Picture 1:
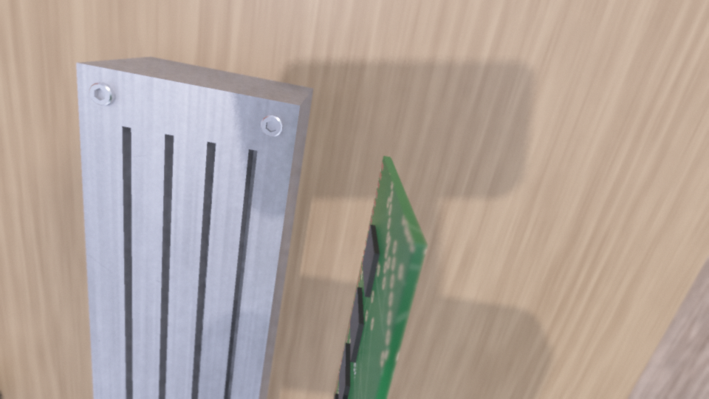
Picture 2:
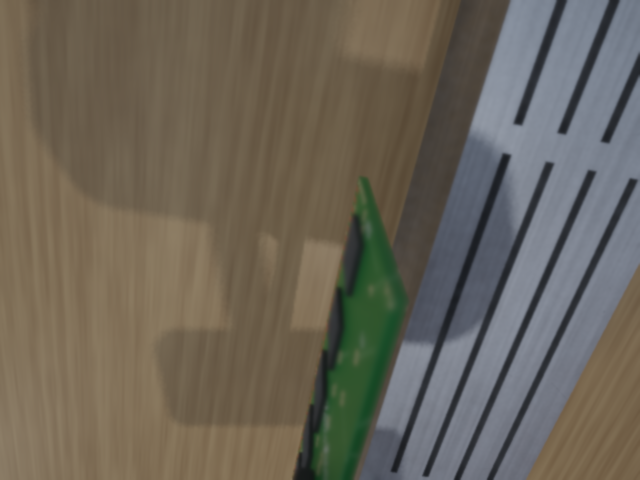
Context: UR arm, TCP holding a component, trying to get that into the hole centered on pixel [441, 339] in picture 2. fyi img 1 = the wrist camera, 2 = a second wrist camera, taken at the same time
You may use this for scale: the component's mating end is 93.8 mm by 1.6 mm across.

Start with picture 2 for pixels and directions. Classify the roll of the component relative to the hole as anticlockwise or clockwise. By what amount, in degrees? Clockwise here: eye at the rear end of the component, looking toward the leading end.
anticlockwise, 1°
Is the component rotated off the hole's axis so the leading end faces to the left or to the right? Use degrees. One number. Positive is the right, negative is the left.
+1
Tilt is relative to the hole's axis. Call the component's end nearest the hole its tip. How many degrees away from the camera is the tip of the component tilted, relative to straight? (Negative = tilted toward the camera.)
-2°
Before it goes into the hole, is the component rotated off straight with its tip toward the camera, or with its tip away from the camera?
It's rotated with its tip toward the camera.
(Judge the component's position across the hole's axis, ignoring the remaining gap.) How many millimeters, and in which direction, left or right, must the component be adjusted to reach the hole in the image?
30.1 mm, right
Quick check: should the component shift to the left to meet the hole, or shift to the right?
It should shift to the right.
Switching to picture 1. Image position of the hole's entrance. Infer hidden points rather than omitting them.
(235, 316)
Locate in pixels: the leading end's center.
(348, 341)
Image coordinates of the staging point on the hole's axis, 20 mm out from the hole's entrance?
(212, 372)
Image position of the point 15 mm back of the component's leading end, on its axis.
(348, 388)
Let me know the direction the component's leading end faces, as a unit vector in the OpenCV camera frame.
[-0.01, -0.33, 0.94]
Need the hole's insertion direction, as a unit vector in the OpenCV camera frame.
[-0.01, -0.36, 0.93]
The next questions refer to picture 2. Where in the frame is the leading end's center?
(318, 375)
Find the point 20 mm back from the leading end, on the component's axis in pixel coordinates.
(317, 450)
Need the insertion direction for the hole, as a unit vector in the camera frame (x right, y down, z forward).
[0.00, -0.39, 0.92]
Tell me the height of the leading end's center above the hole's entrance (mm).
11.6 mm
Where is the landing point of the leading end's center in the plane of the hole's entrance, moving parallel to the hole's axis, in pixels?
(318, 343)
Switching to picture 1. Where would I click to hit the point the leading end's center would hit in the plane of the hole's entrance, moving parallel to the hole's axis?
(348, 311)
